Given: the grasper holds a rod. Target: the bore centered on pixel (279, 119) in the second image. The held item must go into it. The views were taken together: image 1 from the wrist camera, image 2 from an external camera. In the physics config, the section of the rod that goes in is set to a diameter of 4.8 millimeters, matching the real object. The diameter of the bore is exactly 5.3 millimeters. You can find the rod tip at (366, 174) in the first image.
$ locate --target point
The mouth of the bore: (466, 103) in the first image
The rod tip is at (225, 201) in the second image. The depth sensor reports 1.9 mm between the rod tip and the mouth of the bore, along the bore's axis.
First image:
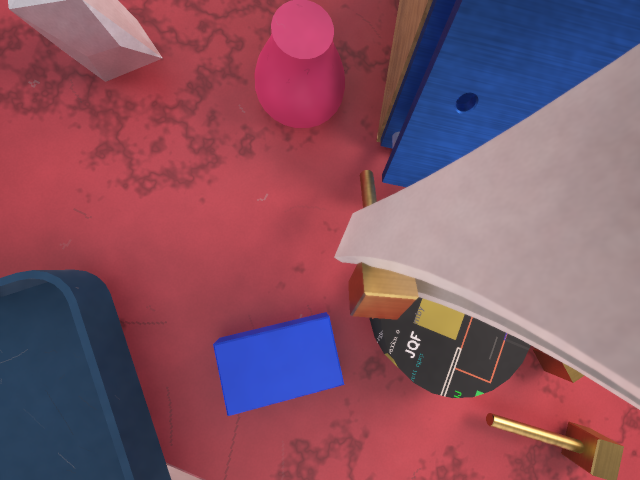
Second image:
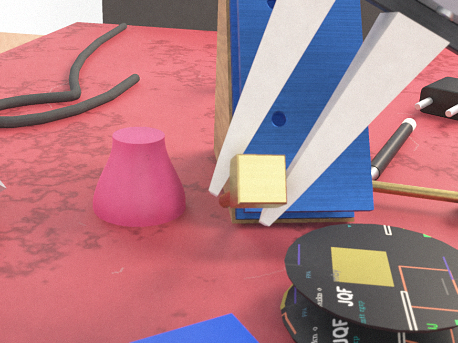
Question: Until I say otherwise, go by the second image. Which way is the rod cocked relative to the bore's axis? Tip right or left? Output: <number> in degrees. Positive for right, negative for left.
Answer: -5.2
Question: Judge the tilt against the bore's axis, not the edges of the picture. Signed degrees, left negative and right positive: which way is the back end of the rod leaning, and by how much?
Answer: +5.2°
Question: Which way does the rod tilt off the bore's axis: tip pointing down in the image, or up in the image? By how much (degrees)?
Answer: up, 0.7°
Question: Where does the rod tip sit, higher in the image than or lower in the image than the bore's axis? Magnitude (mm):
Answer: lower, 31 mm
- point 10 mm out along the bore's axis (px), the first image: (473, 122)
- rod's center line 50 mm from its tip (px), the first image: (382, 304)
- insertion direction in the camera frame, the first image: [0.09, -0.79, 0.61]
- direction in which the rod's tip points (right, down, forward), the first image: [0.00, -0.81, 0.59]
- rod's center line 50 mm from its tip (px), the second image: (261, 179)
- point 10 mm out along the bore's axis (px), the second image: (284, 111)
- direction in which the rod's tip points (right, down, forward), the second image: [-0.20, 0.16, 0.97]
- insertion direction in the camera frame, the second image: [-0.11, 0.18, 0.98]
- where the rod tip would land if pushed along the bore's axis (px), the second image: (224, 201)
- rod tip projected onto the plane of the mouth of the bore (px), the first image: (366, 171)
